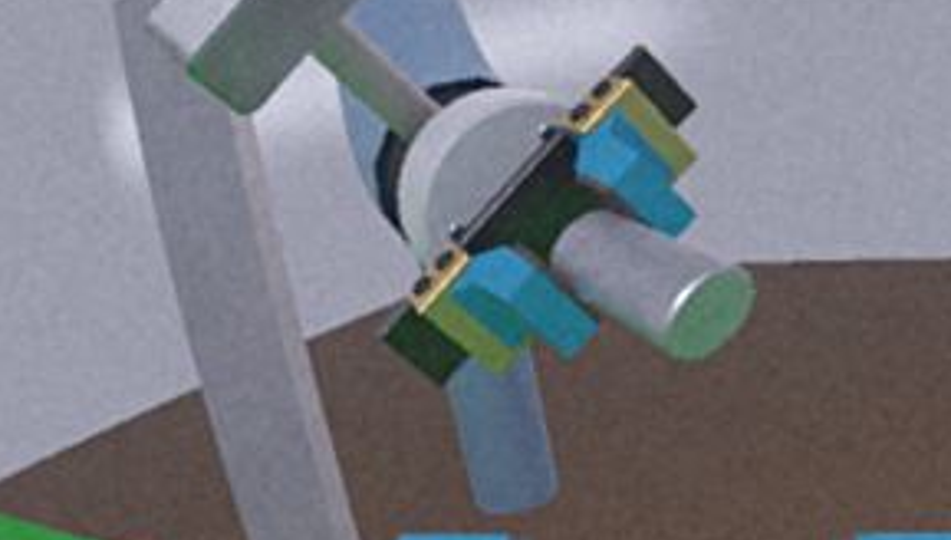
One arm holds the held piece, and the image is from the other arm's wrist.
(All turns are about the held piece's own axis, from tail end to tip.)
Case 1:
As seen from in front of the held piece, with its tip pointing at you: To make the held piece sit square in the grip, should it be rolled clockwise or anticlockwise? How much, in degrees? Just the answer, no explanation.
Anticlockwise, 4°
